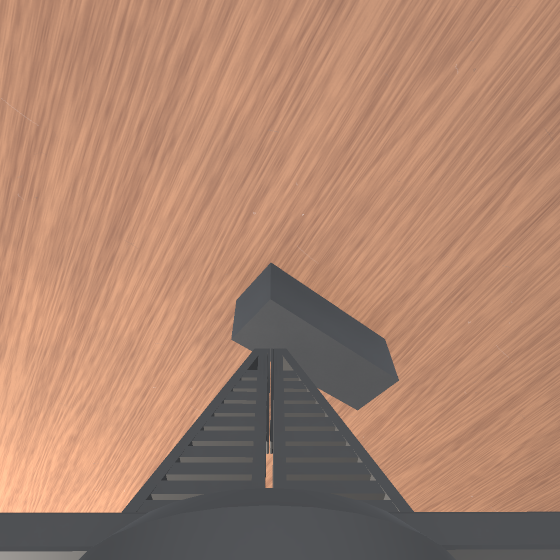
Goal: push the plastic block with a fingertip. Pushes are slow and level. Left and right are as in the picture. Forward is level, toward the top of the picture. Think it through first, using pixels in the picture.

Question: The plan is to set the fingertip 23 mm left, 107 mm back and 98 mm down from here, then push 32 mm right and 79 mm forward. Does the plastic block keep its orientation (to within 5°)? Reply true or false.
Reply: Center of mass: (316, 339)
Path: (237, 368) to (289, 260)
Looking along the push, its line passes 33 mm left of the center of mass.
Pushing on the left turns it clockwise.
Answer: false
